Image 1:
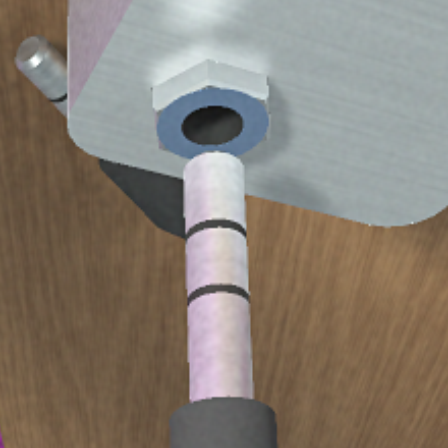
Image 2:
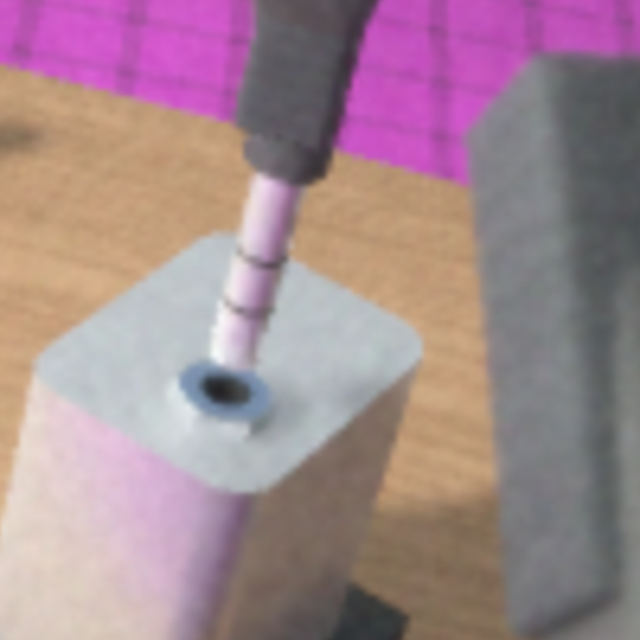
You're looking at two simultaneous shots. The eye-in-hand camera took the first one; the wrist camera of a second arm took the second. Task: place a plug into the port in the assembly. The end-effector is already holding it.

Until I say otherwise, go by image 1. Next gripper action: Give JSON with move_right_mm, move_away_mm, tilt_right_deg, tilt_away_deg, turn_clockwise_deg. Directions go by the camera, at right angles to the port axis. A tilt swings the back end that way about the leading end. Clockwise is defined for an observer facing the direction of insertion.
{"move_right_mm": 0.1, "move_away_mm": 0.0, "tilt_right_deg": 0, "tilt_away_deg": 0, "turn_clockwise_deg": 0}
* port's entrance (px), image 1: [212, 126]
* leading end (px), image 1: [213, 163]
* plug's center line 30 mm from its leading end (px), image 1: [222, 420]
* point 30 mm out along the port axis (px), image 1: [220, 376]
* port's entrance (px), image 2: [225, 390]
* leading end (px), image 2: [233, 360]
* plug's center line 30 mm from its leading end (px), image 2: [286, 160]
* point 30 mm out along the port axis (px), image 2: [276, 192]
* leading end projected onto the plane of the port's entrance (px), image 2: [225, 390]
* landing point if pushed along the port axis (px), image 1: [211, 125]
